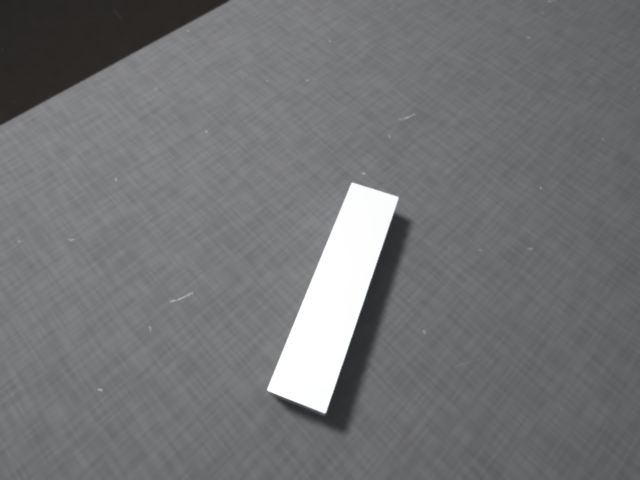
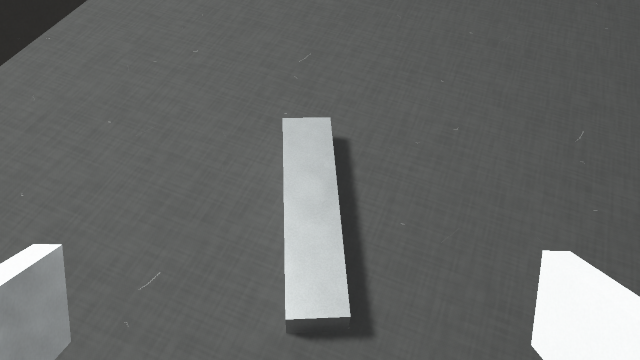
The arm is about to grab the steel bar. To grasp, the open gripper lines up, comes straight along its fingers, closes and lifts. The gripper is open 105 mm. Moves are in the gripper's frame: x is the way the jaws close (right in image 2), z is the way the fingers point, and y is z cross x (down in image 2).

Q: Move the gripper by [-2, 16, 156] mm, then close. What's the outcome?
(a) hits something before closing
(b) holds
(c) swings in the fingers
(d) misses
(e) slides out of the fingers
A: b

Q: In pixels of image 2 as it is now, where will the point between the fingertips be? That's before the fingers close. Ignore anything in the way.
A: [303, 198]

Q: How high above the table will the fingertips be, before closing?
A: 13 mm
